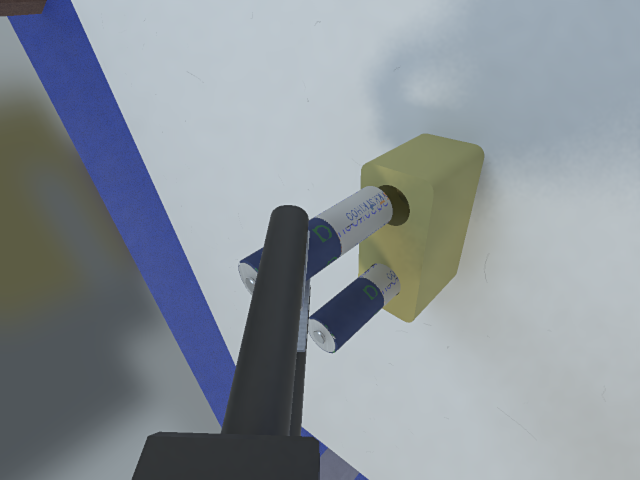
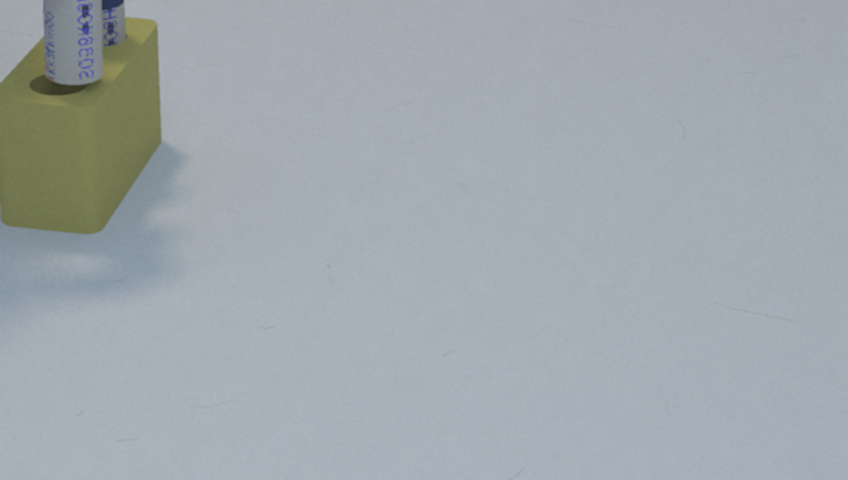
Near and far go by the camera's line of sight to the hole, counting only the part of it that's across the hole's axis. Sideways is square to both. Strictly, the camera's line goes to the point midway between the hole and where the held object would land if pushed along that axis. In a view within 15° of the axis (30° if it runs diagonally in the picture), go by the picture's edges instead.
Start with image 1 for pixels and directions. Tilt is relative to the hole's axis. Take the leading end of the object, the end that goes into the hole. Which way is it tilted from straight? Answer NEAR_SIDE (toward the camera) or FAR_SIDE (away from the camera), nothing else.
NEAR_SIDE
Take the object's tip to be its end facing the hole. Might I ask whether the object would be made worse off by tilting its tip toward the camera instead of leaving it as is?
Yes
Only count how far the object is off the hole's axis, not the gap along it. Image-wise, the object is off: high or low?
High
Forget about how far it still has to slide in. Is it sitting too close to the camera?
No
